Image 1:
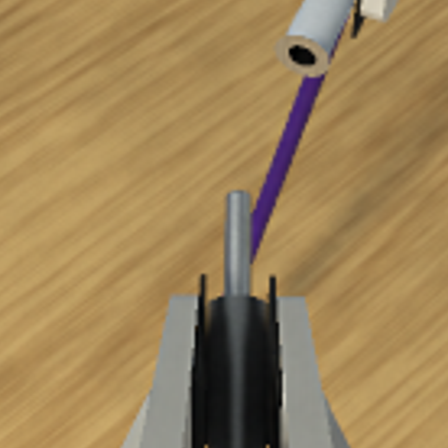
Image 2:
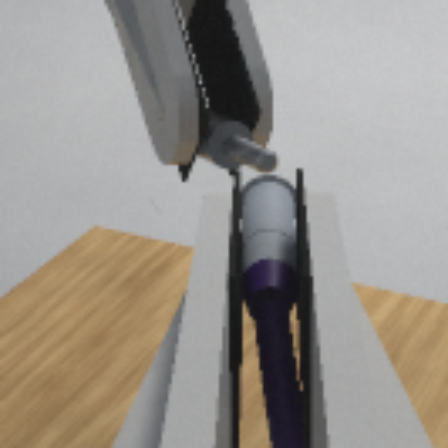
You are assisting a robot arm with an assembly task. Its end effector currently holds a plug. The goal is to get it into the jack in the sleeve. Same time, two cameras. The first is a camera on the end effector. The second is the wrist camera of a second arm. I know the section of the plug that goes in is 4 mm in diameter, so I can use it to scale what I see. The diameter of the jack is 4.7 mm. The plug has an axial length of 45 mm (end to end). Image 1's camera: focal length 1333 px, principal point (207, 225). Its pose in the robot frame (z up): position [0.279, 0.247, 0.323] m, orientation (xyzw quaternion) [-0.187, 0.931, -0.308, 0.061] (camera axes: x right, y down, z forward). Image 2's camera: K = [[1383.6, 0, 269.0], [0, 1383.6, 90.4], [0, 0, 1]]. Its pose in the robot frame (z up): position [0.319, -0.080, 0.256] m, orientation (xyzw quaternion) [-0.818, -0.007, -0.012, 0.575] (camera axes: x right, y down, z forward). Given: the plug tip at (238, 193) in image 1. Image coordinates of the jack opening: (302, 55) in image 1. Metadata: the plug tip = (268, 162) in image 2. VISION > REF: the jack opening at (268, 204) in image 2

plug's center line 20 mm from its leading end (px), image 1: (237, 318)
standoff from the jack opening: 26 mm
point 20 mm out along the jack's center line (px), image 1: (255, 150)
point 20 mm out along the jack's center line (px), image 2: (268, 160)
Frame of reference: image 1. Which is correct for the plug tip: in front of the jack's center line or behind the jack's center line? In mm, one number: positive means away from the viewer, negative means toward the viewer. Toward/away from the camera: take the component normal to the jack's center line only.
+3
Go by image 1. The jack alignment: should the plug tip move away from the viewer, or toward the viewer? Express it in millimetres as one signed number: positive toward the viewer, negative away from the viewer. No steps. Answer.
+3
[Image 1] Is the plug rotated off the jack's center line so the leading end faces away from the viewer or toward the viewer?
toward
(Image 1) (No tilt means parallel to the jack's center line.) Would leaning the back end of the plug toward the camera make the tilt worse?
No
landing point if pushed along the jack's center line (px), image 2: (269, 221)
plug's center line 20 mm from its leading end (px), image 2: (227, 143)
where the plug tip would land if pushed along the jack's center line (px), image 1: (301, 66)
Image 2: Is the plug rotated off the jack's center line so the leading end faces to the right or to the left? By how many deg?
21° right
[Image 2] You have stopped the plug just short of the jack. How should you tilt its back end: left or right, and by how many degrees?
Right, 21°
